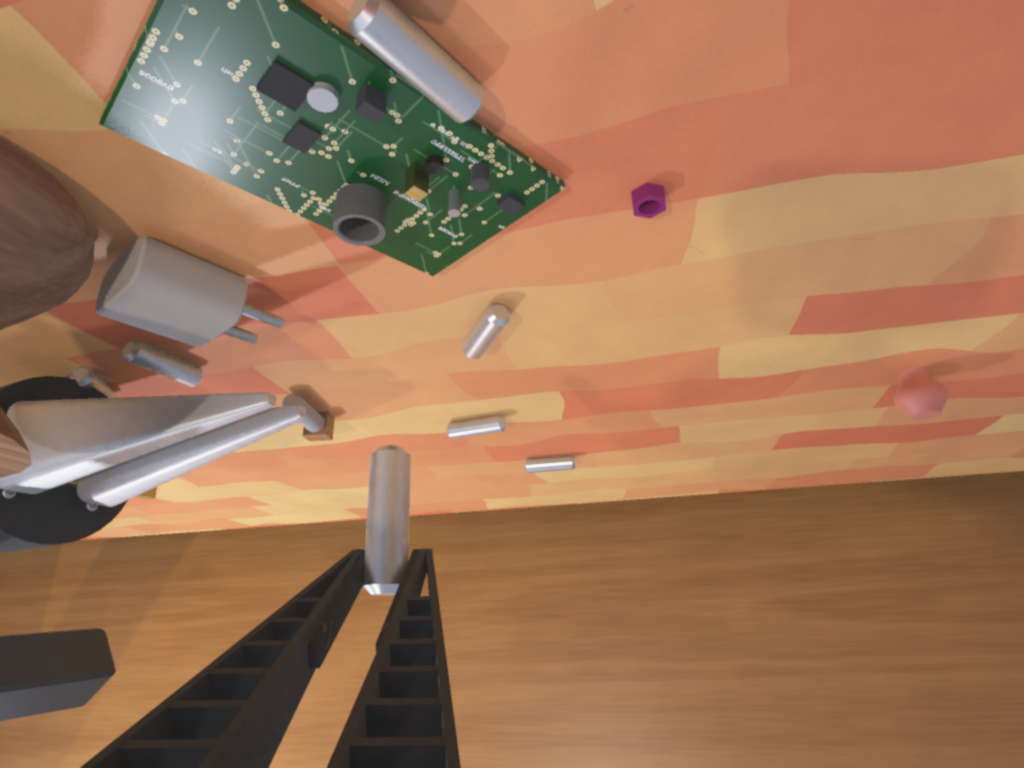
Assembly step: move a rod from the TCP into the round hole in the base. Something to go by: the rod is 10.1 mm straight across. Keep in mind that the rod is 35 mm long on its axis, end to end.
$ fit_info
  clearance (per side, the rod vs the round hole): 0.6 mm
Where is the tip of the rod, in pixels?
[391, 449]
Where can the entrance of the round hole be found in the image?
[359, 230]
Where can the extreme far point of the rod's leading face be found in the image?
[390, 452]
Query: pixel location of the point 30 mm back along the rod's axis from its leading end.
[386, 572]
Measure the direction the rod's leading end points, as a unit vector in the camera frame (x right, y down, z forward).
[-0.03, -0.92, 0.39]
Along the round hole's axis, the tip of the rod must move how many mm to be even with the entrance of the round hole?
64 mm
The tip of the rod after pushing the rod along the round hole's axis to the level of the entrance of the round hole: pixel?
[402, 238]
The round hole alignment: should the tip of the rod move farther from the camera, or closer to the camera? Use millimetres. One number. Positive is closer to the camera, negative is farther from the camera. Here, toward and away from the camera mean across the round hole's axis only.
1
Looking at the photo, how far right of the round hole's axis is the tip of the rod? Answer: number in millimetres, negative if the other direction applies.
12
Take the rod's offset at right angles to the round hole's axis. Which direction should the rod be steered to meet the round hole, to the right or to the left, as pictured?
It should be steered to the left.
